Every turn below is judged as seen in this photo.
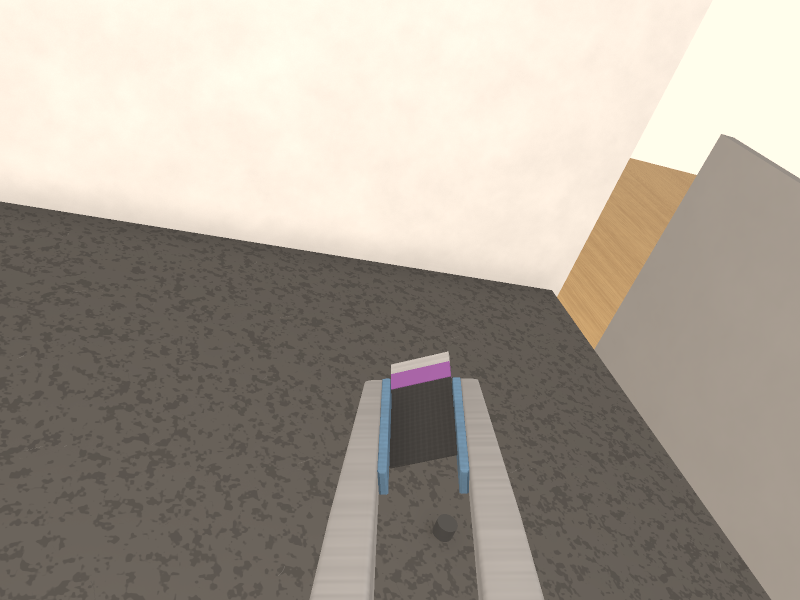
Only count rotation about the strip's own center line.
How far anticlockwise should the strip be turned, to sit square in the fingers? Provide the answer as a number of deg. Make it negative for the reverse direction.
-15
